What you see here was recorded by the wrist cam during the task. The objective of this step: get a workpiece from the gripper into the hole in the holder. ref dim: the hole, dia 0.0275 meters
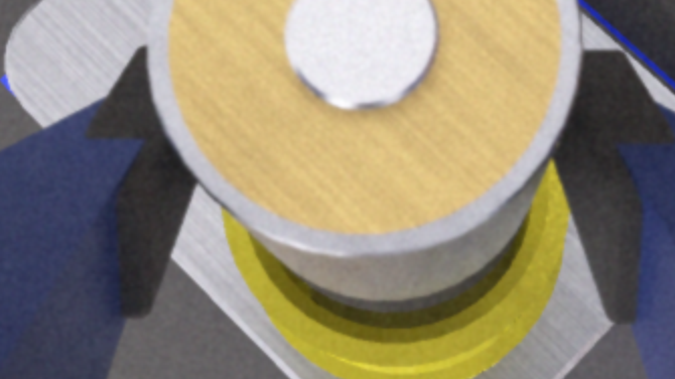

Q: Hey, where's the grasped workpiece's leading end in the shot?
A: [391, 172]

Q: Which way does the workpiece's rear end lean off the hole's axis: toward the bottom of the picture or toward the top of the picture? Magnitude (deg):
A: 0°

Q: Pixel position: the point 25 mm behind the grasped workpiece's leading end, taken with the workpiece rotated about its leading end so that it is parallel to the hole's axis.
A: [379, 119]

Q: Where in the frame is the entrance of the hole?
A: [394, 188]

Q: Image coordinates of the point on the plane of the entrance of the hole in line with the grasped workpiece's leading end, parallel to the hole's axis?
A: [394, 186]

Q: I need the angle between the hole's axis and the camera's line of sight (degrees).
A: 9

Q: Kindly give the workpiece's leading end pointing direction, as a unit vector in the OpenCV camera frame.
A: [0.06, 0.22, 0.97]

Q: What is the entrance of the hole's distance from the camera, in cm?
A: 14.2 cm

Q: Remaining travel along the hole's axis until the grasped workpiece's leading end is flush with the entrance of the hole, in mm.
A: Can't tell exactly when looking along the axis: roughly 0 to 11 mm. A side view would help.

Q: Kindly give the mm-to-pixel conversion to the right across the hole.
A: 10.0

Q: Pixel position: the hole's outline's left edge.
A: [257, 189]

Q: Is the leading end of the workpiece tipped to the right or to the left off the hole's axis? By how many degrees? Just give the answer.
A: 0°
